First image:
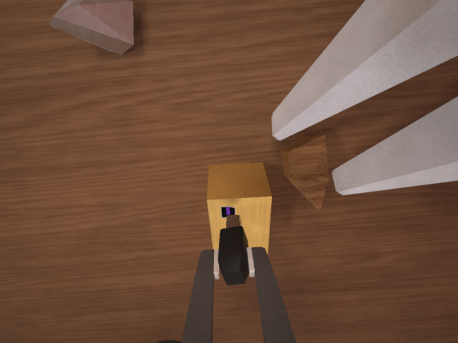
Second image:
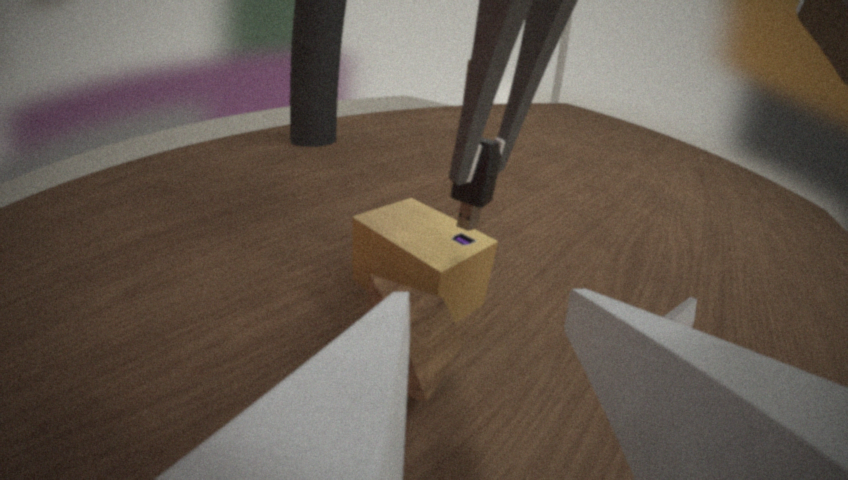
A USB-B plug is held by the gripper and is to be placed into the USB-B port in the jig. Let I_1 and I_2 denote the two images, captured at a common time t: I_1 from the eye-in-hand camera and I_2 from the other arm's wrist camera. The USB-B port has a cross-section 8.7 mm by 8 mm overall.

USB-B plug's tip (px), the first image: [234, 219]
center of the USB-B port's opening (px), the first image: [228, 212]
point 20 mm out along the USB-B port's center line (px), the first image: [229, 237]
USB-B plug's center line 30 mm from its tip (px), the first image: [233, 264]
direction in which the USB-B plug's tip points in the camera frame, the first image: [0.03, -0.58, 0.81]
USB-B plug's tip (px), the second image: [465, 226]
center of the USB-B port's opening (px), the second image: [463, 239]
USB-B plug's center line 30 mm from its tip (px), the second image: [479, 157]
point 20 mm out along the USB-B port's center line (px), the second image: [469, 197]
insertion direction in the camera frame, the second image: [-0.09, 0.86, 0.50]
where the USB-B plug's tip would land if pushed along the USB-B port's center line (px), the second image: [462, 244]
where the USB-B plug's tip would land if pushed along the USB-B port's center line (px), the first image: [233, 208]
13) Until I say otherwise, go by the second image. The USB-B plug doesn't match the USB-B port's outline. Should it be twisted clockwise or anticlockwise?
clockwise
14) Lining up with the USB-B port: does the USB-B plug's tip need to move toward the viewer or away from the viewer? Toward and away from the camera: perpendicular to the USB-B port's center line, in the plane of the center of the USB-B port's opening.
away
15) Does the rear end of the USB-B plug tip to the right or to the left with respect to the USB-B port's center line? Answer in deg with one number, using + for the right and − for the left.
2
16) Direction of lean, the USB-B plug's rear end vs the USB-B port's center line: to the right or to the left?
right
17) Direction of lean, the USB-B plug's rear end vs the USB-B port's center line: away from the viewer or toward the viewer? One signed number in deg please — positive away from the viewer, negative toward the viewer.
3
